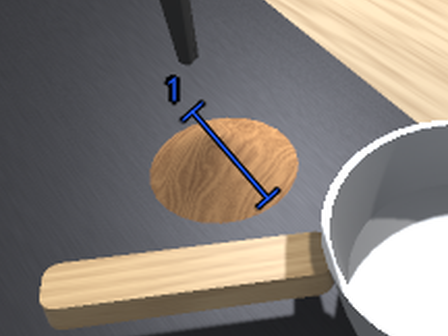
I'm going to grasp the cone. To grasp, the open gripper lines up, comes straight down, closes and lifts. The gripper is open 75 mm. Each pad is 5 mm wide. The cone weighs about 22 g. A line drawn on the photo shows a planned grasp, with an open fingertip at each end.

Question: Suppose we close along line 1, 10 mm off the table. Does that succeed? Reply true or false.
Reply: false
